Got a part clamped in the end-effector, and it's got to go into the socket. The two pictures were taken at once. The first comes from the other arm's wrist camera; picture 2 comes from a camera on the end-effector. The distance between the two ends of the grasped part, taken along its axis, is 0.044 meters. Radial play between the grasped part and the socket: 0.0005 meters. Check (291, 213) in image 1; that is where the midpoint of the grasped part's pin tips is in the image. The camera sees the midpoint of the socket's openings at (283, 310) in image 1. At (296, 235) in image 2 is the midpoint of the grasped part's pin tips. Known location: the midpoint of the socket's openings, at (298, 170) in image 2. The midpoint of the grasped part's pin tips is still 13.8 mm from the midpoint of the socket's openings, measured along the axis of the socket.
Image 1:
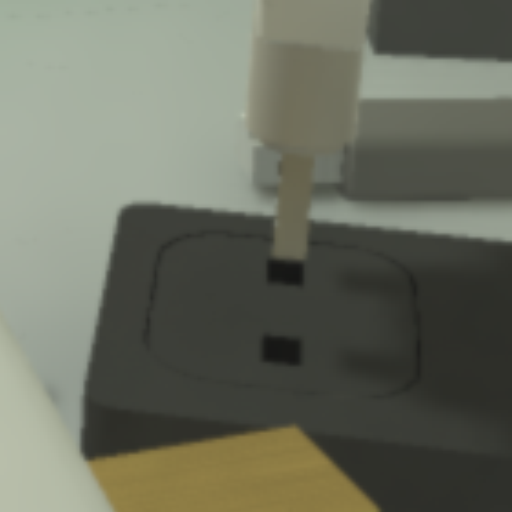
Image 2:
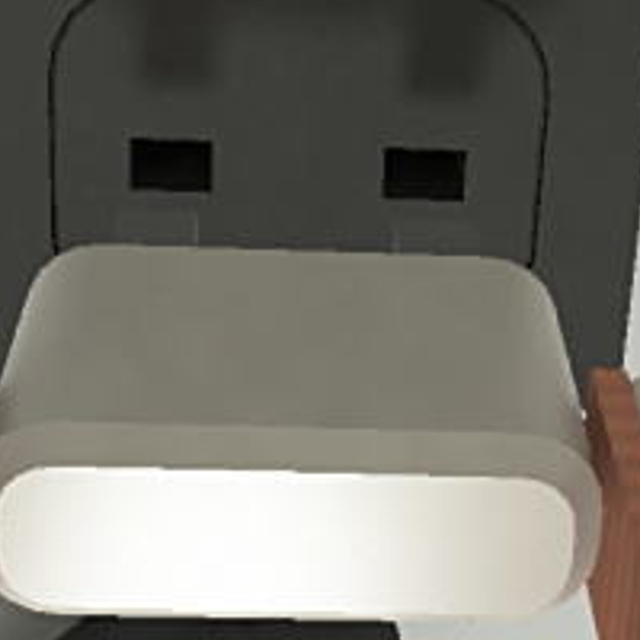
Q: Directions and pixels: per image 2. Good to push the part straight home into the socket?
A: Yes. It's lined up and straight, so slide it straight in.
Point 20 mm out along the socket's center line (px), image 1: (294, 169)
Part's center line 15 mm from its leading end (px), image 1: (300, 105)
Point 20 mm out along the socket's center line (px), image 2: (295, 268)
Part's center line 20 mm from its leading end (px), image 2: (293, 351)
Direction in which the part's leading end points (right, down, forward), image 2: [-0.06, -0.41, 0.91]
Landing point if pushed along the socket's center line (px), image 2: (298, 170)
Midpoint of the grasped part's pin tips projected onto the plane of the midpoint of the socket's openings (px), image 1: (283, 310)
